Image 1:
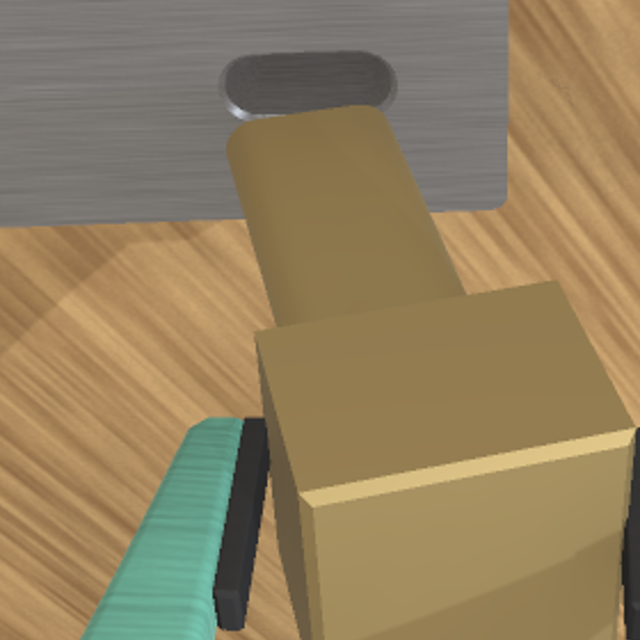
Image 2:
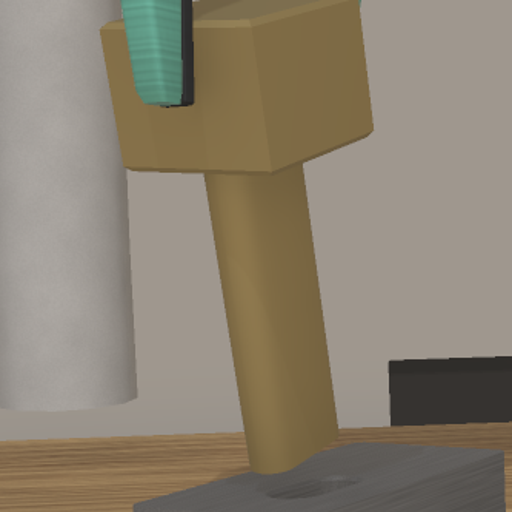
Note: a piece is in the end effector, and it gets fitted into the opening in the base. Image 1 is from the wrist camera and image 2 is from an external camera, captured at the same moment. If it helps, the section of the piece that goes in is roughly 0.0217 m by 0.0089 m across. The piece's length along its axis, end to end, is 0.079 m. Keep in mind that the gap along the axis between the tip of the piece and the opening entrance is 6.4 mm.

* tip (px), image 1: (308, 141)
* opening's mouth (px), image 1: (308, 87)
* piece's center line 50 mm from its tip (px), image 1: (399, 385)
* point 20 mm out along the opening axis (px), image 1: (302, 178)
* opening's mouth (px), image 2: (315, 486)
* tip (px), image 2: (295, 450)
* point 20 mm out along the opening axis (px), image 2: (310, 377)
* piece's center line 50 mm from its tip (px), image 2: (255, 180)
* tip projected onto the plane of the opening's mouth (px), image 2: (297, 485)
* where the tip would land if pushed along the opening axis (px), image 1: (310, 113)

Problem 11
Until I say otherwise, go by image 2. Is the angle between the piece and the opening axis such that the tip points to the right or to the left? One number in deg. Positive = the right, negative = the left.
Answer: 5

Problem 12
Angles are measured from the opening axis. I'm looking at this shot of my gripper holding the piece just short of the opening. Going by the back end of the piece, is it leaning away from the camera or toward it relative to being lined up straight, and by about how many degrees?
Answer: Toward the camera, 13°

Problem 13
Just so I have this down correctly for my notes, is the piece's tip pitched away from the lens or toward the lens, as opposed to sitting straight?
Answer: Away

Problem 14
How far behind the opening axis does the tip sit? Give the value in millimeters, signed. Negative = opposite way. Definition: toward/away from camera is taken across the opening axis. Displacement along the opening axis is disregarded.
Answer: 2.3

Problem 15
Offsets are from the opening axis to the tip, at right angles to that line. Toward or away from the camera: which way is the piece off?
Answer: Away from the camera

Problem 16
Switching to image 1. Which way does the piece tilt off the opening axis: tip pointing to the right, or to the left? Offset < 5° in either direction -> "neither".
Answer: left

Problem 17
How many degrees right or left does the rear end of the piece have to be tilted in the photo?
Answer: 13° left.
